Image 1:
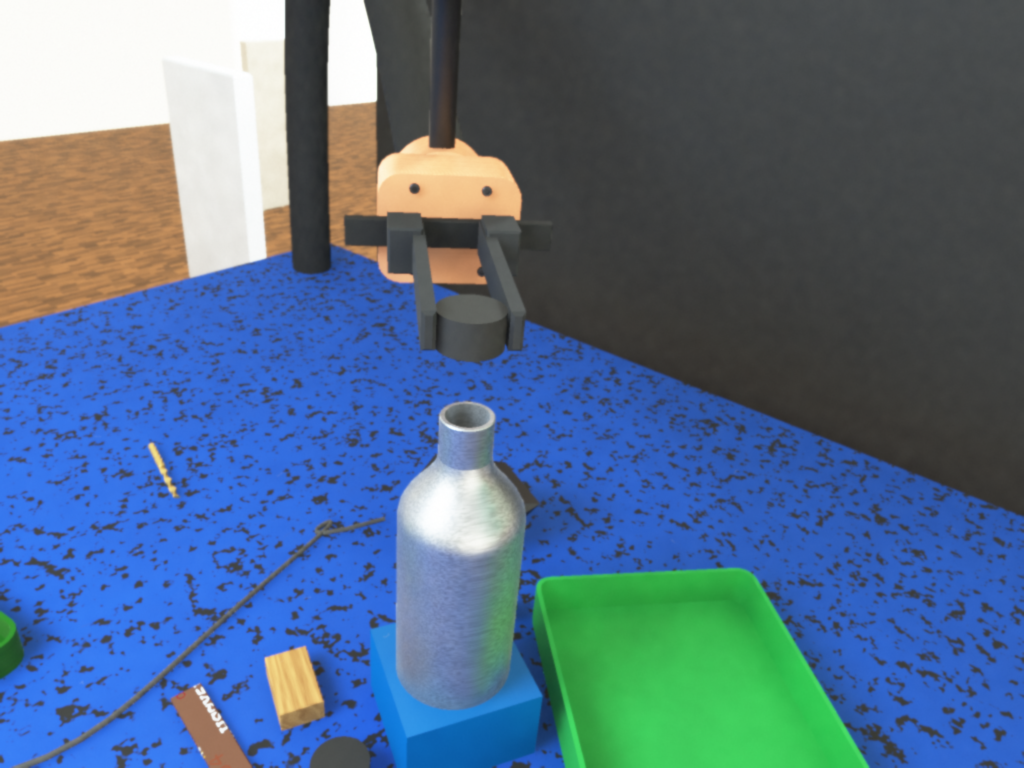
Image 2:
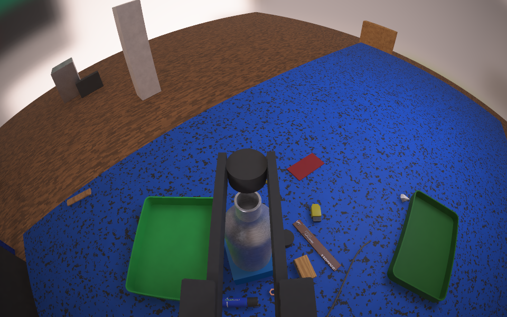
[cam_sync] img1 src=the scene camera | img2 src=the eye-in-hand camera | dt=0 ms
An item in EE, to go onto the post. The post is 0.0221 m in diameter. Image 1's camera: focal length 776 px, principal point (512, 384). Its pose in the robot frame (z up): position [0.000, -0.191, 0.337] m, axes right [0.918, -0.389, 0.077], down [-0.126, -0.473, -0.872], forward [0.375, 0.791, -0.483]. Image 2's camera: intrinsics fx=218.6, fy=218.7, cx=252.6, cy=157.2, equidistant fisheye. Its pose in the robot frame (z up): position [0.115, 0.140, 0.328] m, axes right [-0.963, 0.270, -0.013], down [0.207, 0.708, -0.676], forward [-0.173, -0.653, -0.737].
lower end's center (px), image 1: (469, 345)
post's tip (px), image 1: (467, 415)
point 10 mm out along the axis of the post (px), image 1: (468, 393)
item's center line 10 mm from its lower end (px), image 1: (470, 321)
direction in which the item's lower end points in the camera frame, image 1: [-0.08, 0.87, 0.48]
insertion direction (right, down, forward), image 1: [-0.08, 0.87, 0.48]
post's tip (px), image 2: (247, 199)
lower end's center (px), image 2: (247, 177)
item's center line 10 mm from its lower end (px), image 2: (246, 168)
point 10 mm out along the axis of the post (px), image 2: (247, 193)
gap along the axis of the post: 30.1 mm
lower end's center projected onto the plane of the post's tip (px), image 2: (248, 200)
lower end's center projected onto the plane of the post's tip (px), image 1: (465, 414)
